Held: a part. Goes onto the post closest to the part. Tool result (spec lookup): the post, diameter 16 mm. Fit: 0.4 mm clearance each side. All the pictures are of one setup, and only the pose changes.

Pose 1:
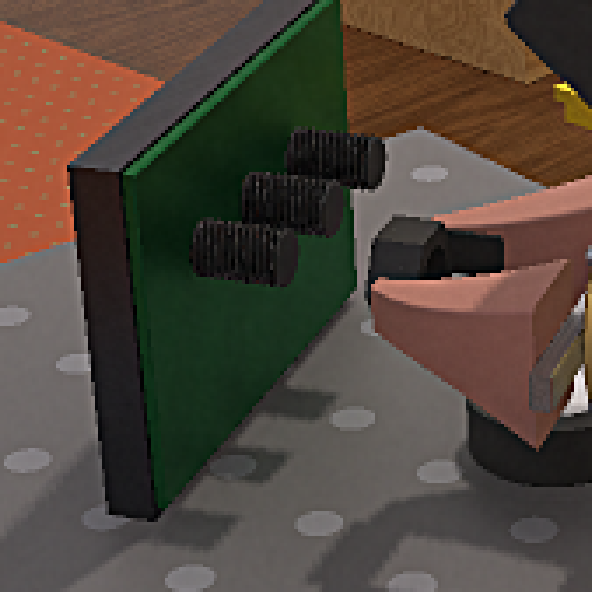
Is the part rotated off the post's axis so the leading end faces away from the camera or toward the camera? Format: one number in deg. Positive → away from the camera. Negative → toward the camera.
0
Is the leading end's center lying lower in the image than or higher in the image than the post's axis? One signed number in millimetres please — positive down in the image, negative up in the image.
0.0
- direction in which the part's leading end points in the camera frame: [-0.97, -0.14, 0.22]
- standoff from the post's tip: 27.0 mm

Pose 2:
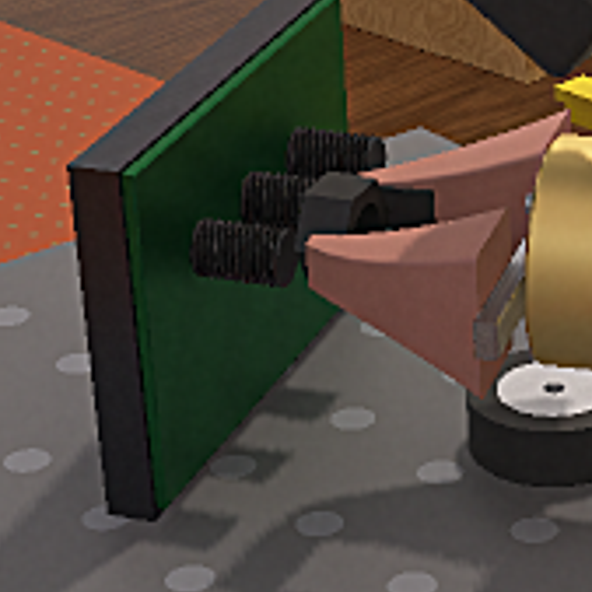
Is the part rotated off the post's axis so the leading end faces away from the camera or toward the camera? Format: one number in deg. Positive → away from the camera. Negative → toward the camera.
+3
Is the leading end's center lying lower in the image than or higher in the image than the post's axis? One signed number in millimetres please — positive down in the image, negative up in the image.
-9.0
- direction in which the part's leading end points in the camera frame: [-0.95, -0.17, 0.26]
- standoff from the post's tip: 9.7 mm

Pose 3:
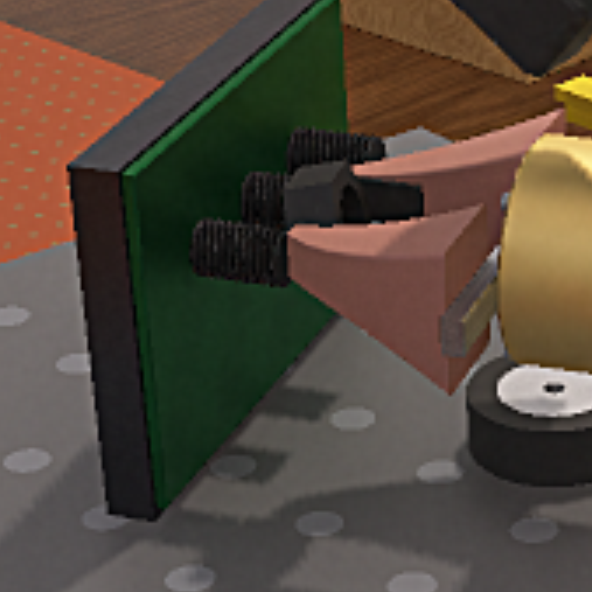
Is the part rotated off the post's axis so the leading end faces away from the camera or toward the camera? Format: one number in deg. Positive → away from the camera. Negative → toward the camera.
0
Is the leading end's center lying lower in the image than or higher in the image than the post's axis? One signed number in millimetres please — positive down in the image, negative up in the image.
-9.3
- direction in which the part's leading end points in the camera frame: [-0.97, 0.13, 0.22]
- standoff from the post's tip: 5.3 mm

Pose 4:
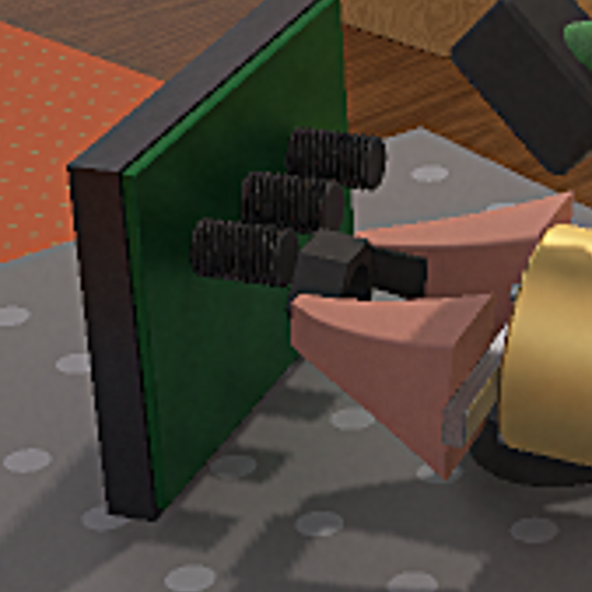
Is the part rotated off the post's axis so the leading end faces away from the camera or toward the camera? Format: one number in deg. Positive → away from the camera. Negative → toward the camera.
-2
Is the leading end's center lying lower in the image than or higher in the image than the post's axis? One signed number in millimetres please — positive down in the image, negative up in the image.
+5.8
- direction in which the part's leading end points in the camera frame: [-0.96, -0.22, 0.17]
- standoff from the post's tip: 7.2 mm

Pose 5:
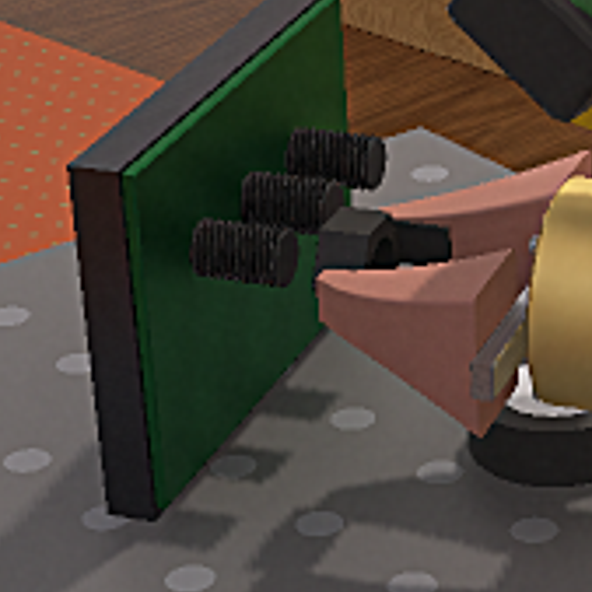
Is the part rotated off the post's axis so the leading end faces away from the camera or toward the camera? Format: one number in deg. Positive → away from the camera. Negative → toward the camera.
0
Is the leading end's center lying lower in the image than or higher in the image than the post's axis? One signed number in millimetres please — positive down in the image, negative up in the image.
-0.6
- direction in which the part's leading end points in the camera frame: [-0.97, -0.14, 0.22]
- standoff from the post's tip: 11.9 mm

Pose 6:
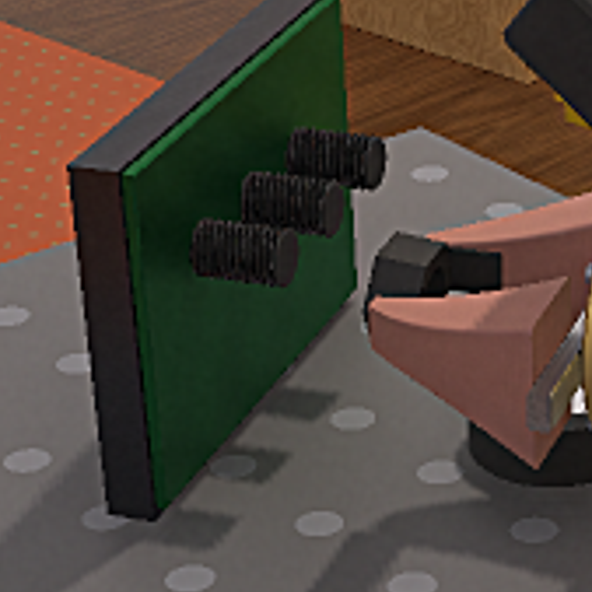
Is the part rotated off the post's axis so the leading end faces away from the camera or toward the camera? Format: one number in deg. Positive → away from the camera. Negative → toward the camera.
-3
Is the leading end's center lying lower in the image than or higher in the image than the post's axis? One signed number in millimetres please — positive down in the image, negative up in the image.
+4.2
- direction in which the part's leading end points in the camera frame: [-0.96, -0.22, 0.16]
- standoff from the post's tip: 28.5 mm

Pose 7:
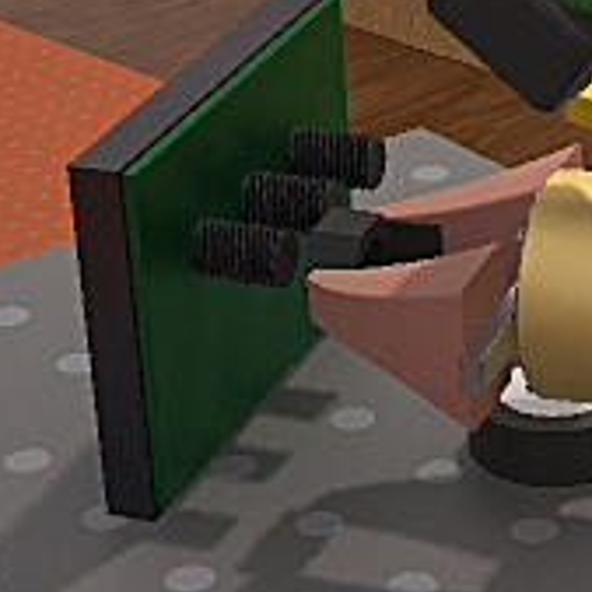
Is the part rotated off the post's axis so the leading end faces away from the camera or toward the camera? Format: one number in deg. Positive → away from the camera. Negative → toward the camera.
0
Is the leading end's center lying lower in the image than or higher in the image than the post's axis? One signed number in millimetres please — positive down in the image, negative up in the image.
-0.2
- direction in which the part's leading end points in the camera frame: [-0.97, -0.14, 0.21]
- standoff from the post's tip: 10.2 mm
